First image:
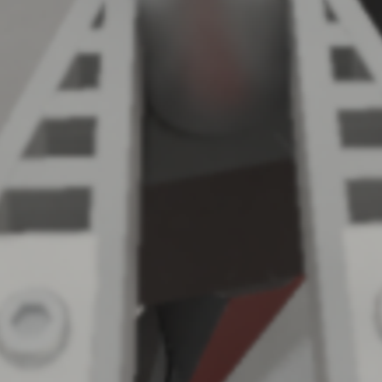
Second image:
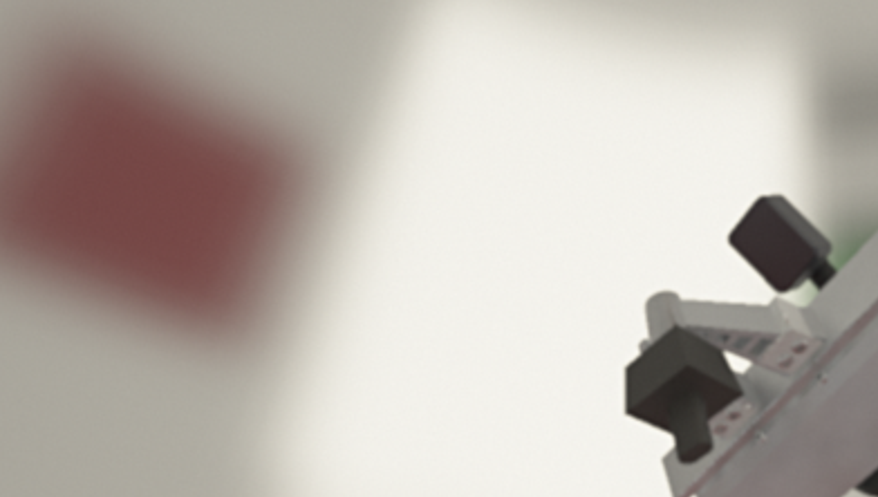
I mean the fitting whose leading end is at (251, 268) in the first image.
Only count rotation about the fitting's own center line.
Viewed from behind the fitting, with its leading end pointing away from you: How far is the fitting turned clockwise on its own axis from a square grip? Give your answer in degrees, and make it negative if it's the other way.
-7

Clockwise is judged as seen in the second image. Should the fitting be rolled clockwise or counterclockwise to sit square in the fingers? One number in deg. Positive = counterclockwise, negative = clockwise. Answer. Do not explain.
7

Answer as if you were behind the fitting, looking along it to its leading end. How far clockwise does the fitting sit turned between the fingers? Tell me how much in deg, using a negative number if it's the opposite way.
-7

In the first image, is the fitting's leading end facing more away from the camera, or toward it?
away

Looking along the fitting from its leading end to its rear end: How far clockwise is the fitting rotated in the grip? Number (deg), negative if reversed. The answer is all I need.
7
